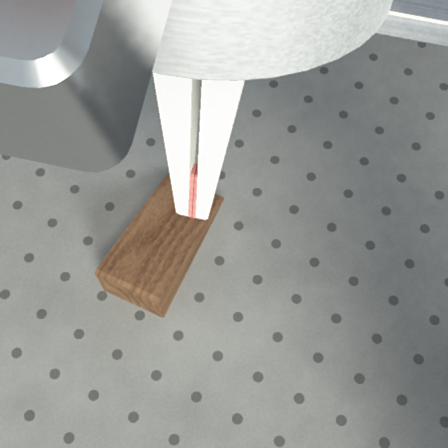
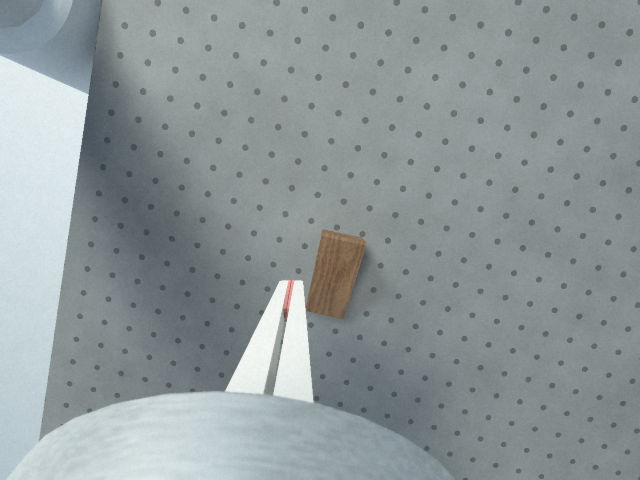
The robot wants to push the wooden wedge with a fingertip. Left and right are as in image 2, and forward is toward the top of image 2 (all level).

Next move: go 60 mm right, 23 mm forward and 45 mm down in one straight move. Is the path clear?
Yes
